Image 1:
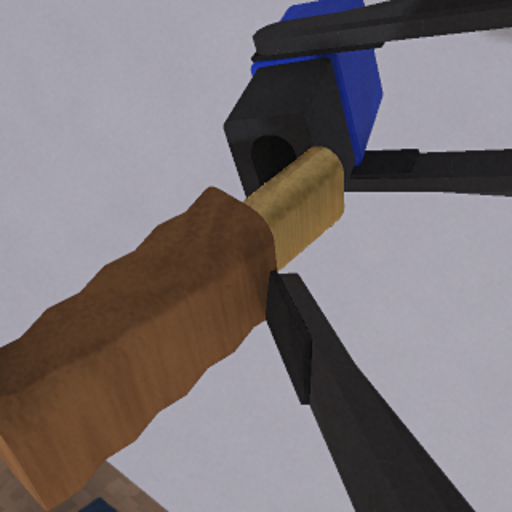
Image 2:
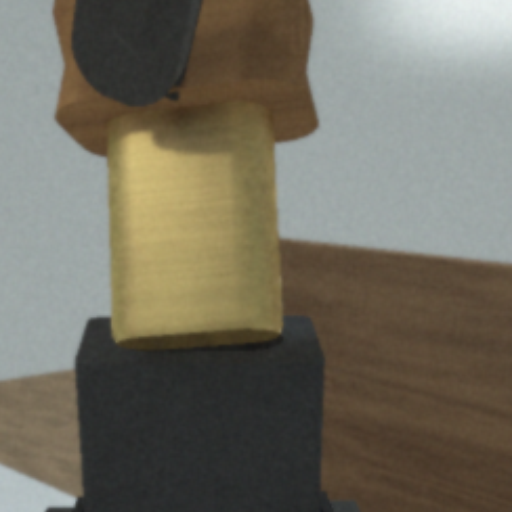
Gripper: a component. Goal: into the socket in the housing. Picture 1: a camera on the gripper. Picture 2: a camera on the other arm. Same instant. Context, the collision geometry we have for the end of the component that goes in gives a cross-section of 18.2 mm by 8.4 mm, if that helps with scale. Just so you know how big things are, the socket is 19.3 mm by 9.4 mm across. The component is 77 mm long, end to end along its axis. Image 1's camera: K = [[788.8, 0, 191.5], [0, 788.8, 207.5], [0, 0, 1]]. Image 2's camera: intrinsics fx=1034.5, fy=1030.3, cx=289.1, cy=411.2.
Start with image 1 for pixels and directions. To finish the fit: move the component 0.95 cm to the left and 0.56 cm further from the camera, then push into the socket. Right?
No. Swing the component's rear end 24° to the right and 18° nearer to the camera, pivoting on its leading end. Twist it 15° anticlockwise, as seen from its rear end. Then make that move, and slide it straight in.

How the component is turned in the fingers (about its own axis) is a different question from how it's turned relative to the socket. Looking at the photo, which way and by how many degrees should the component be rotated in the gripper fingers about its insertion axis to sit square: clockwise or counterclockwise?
clockwise, 17°

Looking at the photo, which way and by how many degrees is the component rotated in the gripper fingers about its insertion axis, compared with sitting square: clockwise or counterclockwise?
counterclockwise, 17°
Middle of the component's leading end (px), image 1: [328, 182]
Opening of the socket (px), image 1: [279, 175]
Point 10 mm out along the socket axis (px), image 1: [266, 203]
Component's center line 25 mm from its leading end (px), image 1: [239, 255]
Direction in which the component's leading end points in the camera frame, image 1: [0.72, -0.55, 0.42]
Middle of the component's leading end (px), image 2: [197, 339]
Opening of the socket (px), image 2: [200, 338]
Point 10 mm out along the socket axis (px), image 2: [199, 254]
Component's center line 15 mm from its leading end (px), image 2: [192, 202]
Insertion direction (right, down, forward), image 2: [-0.02, 0.92, 0.38]
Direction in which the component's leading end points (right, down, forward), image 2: [0.05, 0.99, -0.12]
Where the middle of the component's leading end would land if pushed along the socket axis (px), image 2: [198, 370]
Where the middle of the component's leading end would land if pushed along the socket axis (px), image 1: [331, 172]

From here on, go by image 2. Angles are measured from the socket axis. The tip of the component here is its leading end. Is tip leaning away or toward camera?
toward

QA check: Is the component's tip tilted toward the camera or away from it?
The tip is tilted 29° toward the camera.
